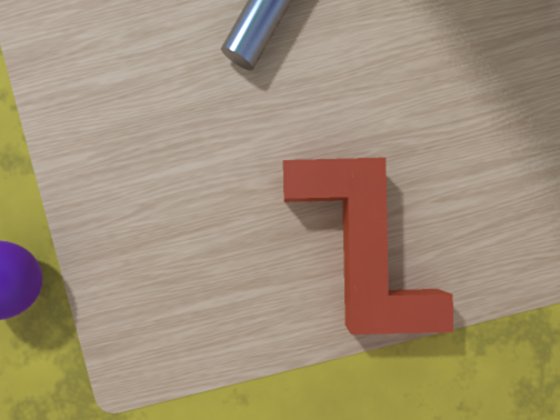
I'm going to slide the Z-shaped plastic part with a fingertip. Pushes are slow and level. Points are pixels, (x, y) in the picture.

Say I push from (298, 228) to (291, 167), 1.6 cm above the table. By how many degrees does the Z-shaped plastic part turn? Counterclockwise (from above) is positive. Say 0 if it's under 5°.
-13

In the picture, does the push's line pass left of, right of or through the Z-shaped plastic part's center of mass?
Left of it

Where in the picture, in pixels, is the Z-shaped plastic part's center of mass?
(364, 245)
